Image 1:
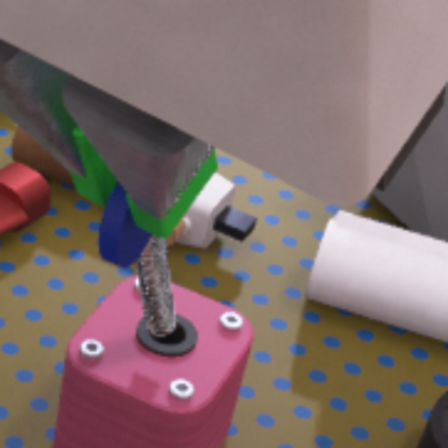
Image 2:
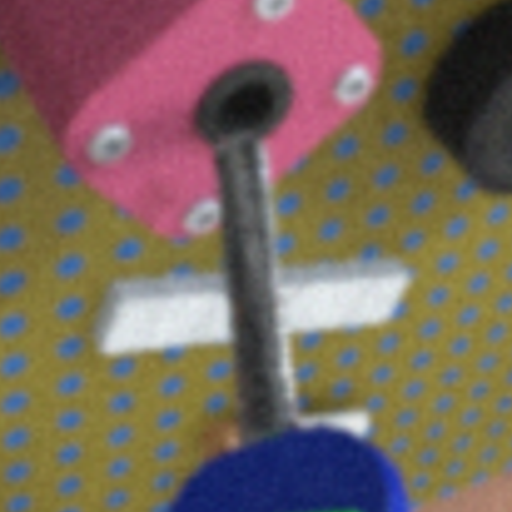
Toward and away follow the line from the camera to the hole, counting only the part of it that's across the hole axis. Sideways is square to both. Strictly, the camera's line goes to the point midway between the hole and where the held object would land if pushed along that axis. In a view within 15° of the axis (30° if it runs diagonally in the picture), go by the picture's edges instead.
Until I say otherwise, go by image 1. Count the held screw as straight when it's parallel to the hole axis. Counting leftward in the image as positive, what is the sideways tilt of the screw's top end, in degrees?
9°
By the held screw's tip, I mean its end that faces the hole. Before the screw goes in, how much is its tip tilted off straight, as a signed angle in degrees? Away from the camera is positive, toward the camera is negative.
+22°
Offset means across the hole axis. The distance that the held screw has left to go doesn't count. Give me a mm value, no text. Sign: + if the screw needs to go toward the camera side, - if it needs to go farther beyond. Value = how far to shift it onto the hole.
-3
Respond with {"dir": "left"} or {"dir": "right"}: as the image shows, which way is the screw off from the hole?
{"dir": "left"}
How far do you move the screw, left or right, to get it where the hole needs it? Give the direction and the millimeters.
2 mm right
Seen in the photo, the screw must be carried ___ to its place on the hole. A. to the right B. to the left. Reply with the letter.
A
